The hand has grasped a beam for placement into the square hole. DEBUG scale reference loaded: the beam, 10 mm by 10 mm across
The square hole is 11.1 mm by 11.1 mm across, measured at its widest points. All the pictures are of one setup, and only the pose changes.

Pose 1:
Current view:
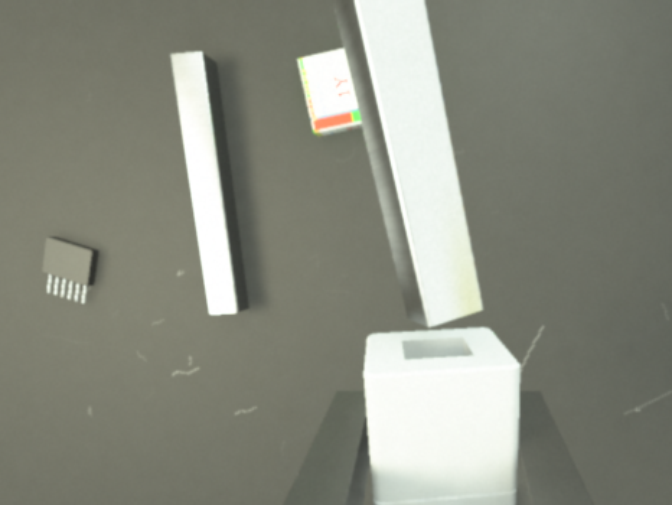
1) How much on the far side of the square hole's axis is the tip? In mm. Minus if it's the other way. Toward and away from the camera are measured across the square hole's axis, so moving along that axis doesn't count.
+0.6
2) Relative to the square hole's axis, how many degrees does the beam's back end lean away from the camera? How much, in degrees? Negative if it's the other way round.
-1
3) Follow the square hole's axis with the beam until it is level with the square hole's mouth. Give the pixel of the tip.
[445, 346]

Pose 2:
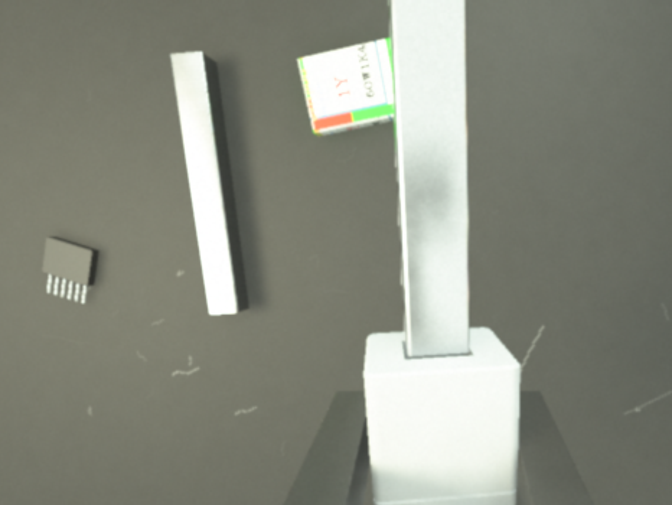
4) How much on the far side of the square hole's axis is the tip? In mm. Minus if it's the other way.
0.0
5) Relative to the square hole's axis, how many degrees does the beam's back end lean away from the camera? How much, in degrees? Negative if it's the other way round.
0
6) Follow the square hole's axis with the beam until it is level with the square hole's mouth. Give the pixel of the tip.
[435, 347]

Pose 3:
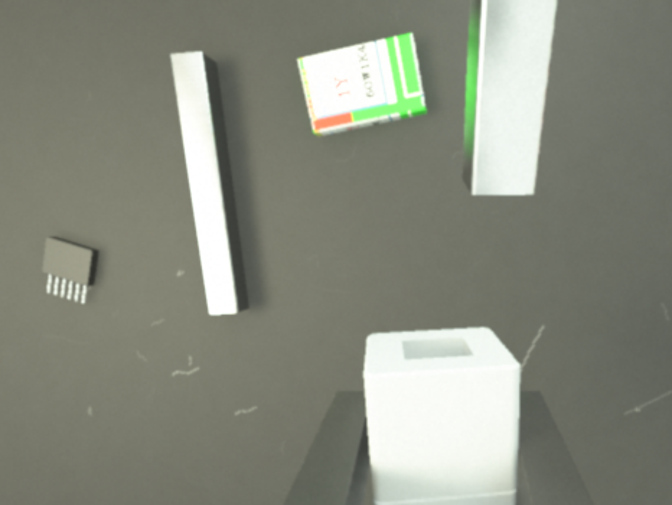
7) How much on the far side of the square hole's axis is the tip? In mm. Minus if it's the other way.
+5.3
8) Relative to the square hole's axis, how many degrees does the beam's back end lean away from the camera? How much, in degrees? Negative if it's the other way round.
-16
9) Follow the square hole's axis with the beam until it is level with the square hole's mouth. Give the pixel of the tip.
[495, 338]

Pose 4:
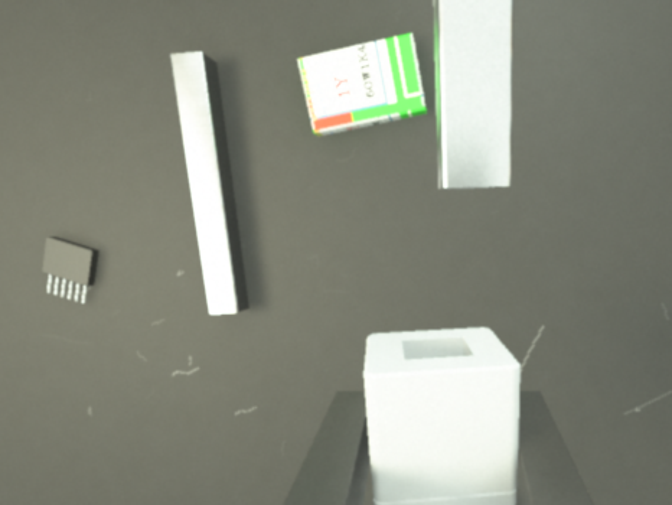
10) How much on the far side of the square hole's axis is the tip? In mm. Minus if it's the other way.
+0.9
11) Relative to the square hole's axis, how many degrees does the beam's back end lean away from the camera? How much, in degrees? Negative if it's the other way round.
0
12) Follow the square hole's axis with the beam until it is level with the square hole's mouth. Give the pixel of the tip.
[473, 345]

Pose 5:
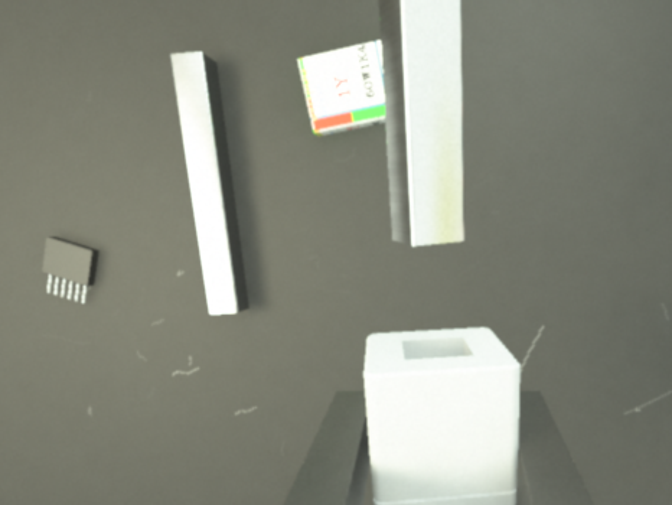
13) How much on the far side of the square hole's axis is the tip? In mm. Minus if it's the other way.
+11.0
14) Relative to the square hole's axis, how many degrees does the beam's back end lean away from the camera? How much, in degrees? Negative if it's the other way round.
-3
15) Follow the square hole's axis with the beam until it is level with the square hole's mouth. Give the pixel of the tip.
[430, 330]

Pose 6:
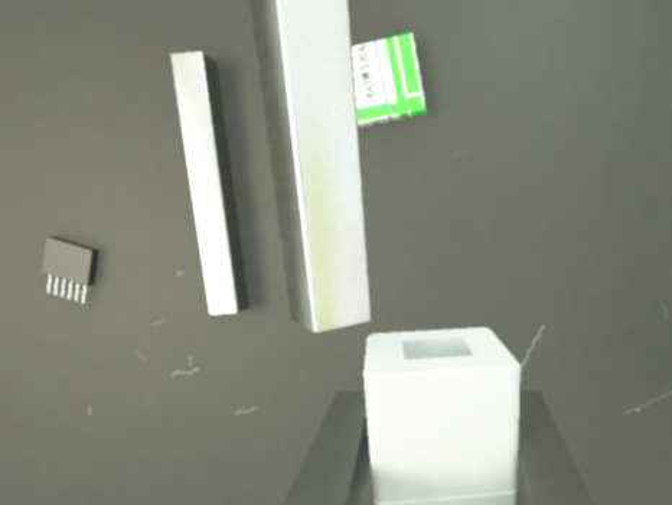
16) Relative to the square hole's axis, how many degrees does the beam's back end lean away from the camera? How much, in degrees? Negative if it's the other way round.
-2
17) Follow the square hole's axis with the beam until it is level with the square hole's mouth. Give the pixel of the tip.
[333, 352]

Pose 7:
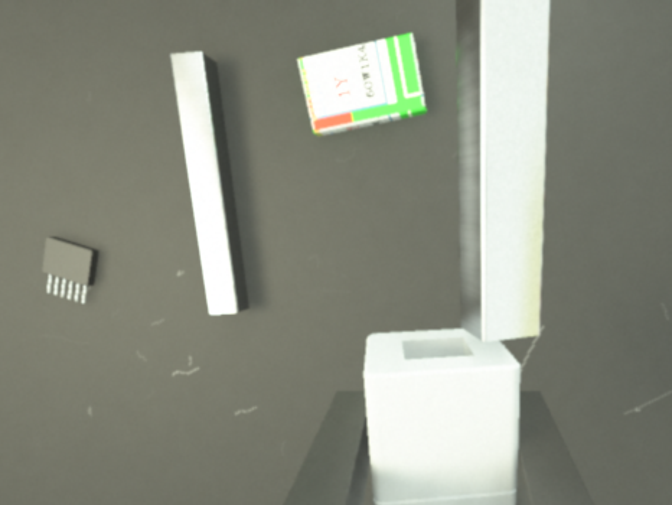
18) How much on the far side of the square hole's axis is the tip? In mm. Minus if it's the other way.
-1.0
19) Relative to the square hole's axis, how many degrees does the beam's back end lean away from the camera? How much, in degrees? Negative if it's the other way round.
0
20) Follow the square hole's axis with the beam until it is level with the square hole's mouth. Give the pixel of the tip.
[498, 348]

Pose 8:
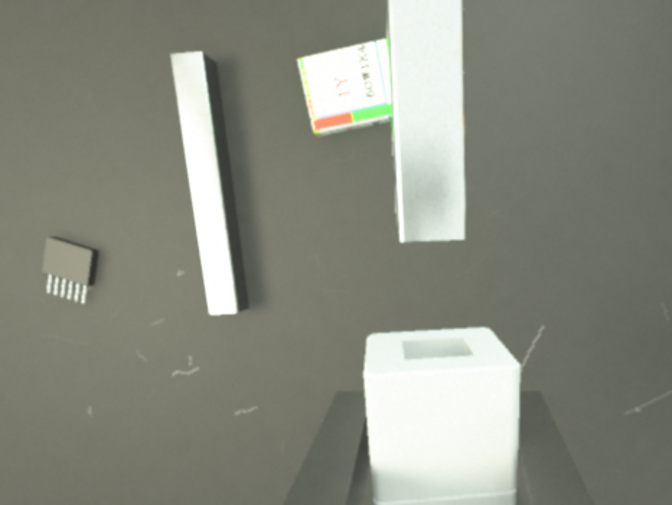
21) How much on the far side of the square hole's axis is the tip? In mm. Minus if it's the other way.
+0.2
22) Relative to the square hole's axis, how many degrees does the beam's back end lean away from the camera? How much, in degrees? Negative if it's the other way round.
0
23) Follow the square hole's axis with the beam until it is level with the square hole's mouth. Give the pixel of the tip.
[433, 347]
